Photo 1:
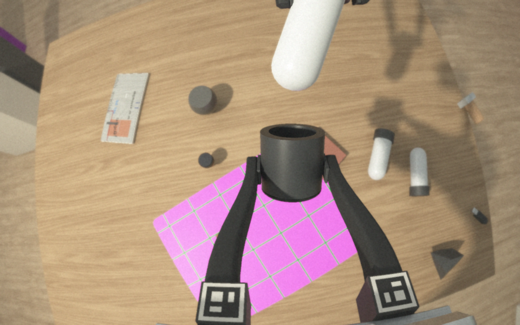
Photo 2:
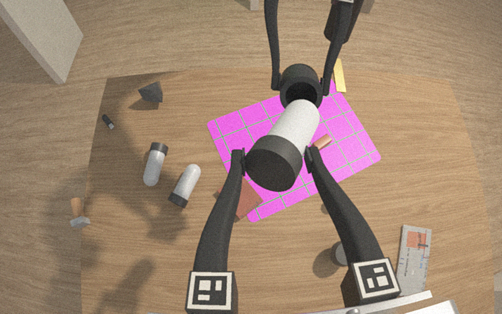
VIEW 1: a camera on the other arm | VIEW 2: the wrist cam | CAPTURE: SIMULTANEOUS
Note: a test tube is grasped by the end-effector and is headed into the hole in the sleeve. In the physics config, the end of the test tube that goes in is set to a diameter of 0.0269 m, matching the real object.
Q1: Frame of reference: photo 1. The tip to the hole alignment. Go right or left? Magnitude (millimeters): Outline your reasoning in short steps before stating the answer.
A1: Tip at (288, 89), hole at (292, 131)
Gap along the axis ≈ 24.0 mm
Pushed straight in, it lands at (288, 131)
Its miss has a component of 4.4 px left
Scale that way ≈ 1.76 px/mm
Offset = 4.4 / 1.76 = 2.5 mm
Answer: Right, 2.5 mm

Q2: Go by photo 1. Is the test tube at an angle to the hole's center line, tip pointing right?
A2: No

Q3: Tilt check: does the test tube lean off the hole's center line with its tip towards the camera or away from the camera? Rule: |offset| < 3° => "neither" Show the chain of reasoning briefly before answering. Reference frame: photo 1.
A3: If it were straight, the test tube would be seen about 84° from end-on
It's seen about 91° from end-on
Its tail end leans 91 - 84 = 7° away from the camera, so its tip points towards the camera
Answer: Towards
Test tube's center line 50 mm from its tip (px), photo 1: (317, 6)
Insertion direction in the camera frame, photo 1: [0.02, 0.93, 0.37]
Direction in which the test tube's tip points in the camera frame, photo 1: [-0.32, 0.91, 0.27]
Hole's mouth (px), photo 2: (301, 96)
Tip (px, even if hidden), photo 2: (306, 109)
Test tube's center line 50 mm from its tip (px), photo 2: (283, 147)
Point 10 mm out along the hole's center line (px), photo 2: (302, 101)
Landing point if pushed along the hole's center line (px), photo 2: (304, 96)
